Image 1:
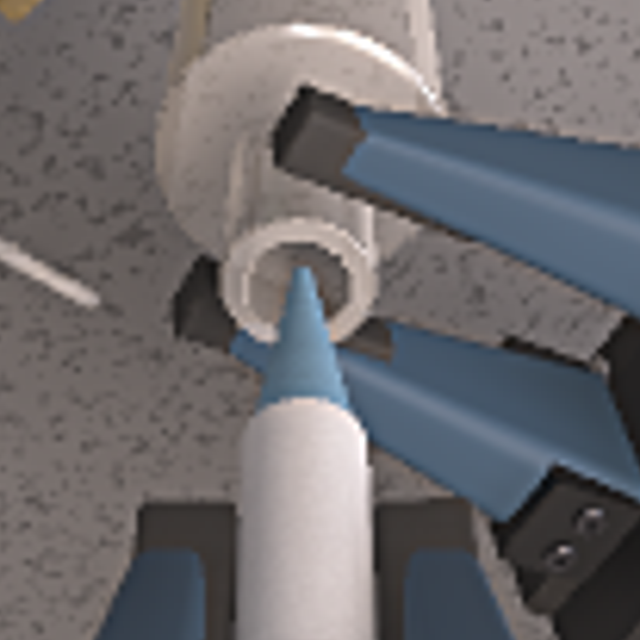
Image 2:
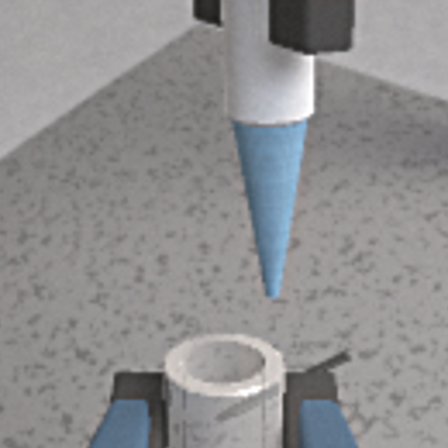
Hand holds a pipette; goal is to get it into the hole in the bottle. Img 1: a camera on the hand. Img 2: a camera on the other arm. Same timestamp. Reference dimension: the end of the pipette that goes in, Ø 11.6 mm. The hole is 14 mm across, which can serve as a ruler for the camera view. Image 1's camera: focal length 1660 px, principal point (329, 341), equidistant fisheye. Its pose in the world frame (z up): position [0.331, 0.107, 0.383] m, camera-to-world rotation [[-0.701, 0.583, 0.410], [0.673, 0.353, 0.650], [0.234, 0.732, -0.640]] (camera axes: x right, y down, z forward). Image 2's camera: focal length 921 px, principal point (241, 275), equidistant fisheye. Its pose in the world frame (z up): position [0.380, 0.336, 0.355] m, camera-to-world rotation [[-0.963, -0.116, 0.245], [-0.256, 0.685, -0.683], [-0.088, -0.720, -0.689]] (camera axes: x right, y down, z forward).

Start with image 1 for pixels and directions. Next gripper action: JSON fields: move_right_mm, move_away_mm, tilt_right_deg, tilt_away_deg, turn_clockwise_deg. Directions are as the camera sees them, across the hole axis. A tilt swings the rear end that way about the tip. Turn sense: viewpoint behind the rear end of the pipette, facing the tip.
{"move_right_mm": -0.4, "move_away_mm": 8.8, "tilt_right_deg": -1, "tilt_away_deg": -2, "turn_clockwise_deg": 0}
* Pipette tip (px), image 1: (301, 274)
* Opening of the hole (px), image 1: (297, 287)
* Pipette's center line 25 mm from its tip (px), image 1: (303, 407)
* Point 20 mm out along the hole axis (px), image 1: (295, 379)
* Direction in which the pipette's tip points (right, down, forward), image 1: [-0.02, -0.61, 0.79]
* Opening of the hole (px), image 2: (223, 361)
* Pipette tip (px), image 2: (272, 294)
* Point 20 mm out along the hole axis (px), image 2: (222, 251)
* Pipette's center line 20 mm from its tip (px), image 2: (270, 181)
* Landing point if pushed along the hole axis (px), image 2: (271, 350)
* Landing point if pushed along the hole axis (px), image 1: (302, 229)
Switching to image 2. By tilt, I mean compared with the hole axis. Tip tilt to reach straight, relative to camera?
2.0° toward the camera.
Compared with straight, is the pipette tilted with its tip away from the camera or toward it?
It's tilted with its tip away from the camera.
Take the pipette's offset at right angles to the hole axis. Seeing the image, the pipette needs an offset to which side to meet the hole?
The left
